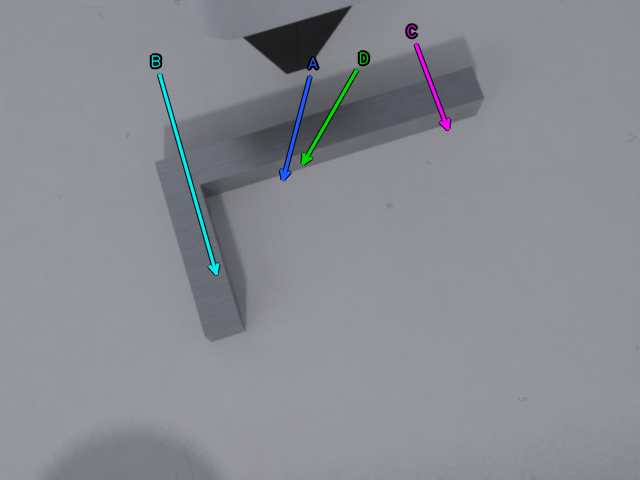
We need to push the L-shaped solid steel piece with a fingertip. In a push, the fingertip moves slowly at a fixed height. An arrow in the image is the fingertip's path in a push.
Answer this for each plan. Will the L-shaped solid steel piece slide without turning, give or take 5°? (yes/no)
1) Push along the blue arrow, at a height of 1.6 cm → yes
